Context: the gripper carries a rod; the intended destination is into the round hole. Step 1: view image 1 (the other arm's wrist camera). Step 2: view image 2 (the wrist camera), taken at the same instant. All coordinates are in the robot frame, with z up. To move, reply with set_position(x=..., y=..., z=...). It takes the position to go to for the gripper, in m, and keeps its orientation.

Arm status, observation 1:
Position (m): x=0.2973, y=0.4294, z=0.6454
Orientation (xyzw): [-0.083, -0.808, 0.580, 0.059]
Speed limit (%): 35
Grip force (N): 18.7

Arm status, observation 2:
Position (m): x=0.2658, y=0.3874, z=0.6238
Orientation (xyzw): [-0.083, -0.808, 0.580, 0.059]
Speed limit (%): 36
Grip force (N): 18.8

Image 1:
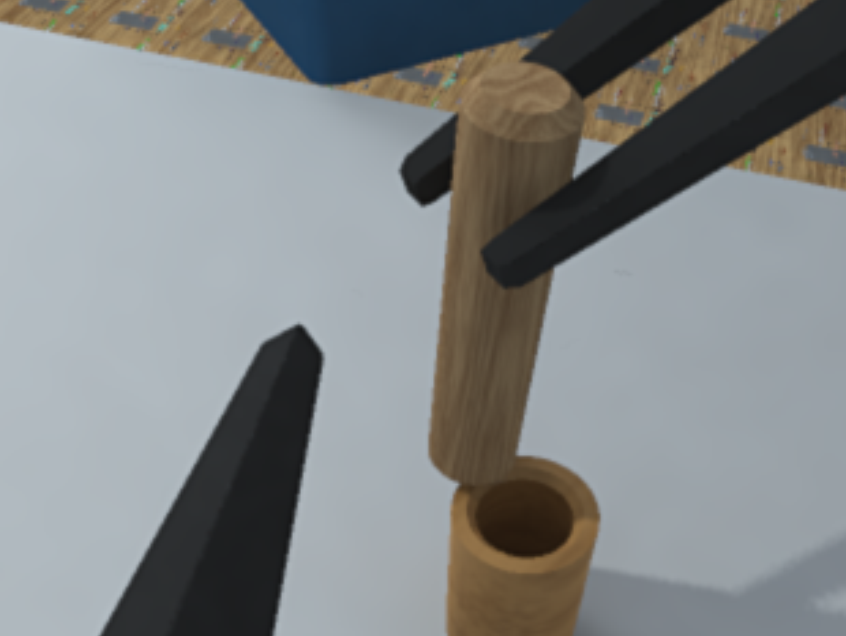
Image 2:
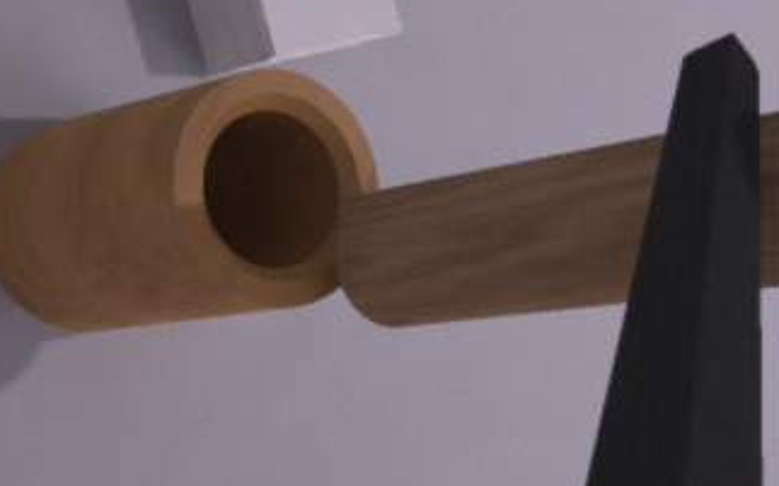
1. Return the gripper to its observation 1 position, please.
set_position(x=0.2973, y=0.4294, z=0.6454)
